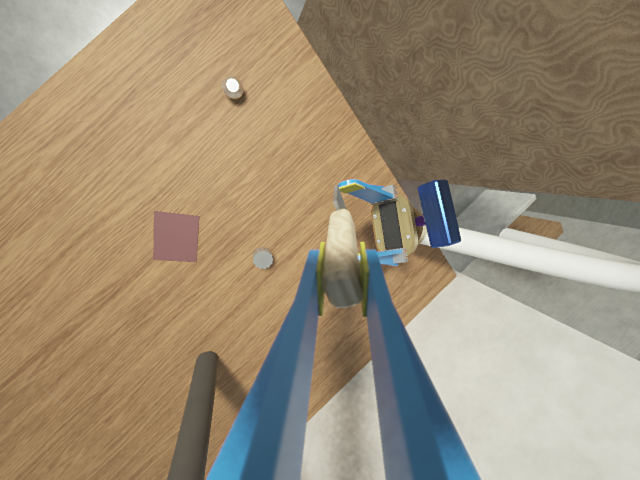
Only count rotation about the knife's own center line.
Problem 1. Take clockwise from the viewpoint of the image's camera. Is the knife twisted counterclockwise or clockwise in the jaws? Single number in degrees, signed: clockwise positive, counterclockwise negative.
-19

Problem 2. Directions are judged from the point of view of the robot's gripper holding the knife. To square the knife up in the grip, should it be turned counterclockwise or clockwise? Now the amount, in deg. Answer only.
19° clockwise

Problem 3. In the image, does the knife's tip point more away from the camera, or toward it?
away

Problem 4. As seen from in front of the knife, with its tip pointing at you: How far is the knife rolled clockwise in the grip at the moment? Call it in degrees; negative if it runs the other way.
19
